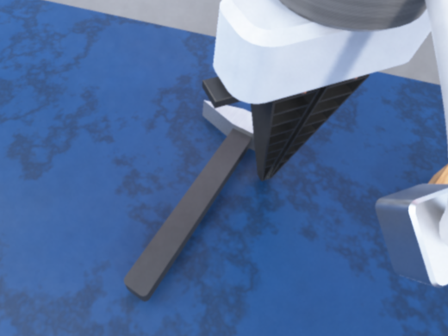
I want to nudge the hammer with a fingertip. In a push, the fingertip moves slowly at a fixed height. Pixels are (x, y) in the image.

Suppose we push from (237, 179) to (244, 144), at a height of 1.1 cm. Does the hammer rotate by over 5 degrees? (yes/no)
yes
